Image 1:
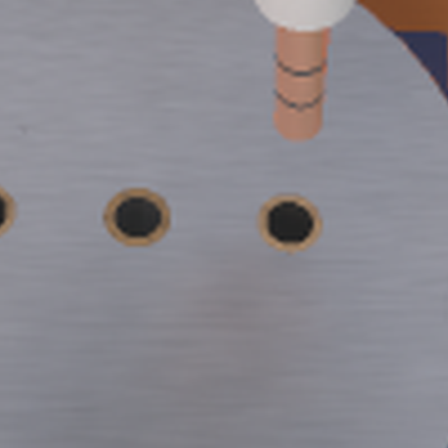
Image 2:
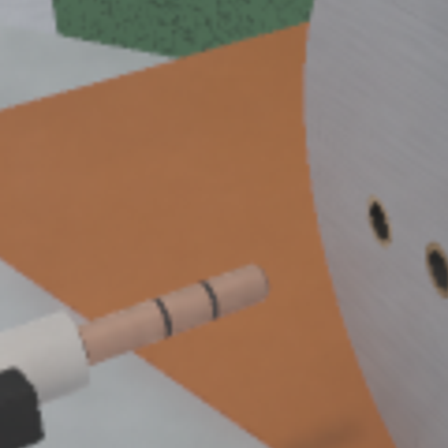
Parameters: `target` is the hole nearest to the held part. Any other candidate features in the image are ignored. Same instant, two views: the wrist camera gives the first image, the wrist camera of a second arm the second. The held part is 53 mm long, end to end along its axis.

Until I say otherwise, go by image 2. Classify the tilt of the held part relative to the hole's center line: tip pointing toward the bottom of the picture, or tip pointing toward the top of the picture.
up

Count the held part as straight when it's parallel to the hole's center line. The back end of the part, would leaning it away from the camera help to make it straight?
Yes

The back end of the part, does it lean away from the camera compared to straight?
No
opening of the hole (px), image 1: (289, 223)
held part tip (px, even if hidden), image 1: (298, 124)
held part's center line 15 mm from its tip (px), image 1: (301, 61)
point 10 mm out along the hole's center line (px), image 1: (297, 189)
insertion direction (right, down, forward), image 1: [-0.10, 0.47, 0.88]
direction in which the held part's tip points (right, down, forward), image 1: [-0.01, 0.47, 0.88]
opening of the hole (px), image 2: (379, 221)
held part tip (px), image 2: (263, 280)
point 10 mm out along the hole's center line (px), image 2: (323, 238)
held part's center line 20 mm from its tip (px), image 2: (140, 325)
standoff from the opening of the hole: 2.1 cm
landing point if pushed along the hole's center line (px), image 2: (383, 242)
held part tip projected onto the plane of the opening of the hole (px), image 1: (281, 201)

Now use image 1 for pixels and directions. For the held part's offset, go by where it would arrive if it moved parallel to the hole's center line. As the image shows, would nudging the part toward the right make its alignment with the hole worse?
No

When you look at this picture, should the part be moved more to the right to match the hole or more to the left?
right
